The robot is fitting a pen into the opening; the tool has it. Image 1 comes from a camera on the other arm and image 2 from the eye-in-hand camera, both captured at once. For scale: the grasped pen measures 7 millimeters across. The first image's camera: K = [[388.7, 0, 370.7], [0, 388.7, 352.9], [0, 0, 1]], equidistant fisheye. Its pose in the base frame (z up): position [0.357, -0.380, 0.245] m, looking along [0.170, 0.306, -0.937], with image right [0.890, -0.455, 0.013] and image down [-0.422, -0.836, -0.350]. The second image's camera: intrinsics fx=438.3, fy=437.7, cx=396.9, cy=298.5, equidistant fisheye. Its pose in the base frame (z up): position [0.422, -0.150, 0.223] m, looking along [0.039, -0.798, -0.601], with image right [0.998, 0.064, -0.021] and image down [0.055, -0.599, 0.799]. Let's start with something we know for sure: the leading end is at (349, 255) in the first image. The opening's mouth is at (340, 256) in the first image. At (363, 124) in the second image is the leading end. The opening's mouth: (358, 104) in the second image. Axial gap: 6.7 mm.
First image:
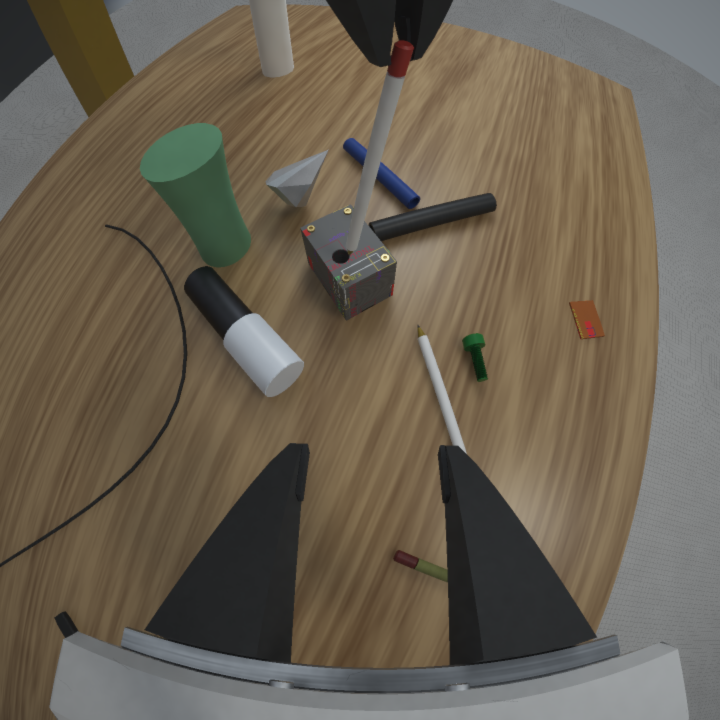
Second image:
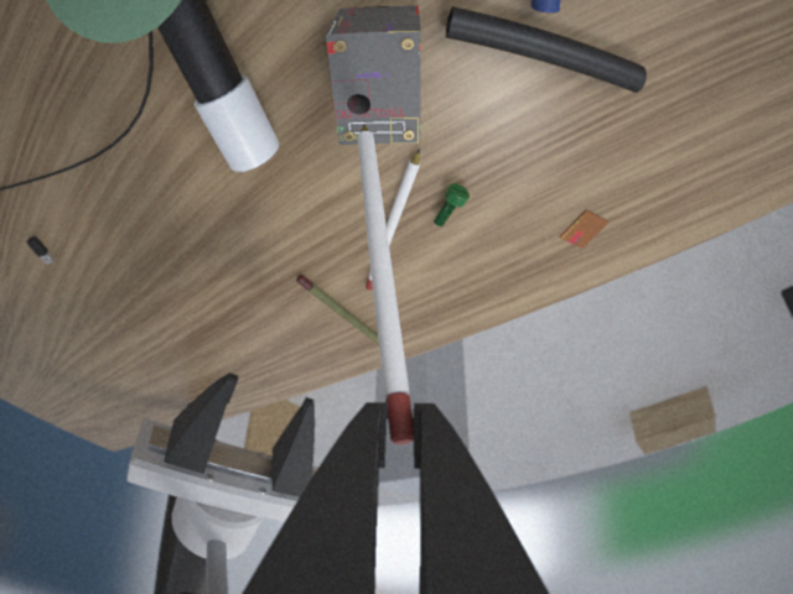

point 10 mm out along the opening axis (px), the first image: (339, 247)
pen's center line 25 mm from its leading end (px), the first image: (355, 231)
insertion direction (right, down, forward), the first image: [-0.01, 0.35, 0.94]
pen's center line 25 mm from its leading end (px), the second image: (368, 158)
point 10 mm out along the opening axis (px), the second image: (356, 115)
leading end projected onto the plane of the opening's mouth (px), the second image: (365, 117)
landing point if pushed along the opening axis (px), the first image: (349, 261)
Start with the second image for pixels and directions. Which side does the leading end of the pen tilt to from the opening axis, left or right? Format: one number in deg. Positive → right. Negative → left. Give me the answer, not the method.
-9
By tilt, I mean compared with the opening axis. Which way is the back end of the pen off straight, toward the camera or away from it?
Away from the camera, by 4°.
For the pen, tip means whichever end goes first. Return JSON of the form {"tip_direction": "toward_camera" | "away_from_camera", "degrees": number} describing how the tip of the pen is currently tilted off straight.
{"tip_direction": "toward_camera", "degrees": 4}
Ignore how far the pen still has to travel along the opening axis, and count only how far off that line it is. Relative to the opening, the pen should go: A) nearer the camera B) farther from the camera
A
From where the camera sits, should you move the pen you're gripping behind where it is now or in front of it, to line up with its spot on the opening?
In front
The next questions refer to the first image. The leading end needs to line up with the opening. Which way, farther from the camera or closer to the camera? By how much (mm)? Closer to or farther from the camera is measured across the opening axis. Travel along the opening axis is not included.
4.8 mm farther
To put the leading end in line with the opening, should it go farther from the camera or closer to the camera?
farther
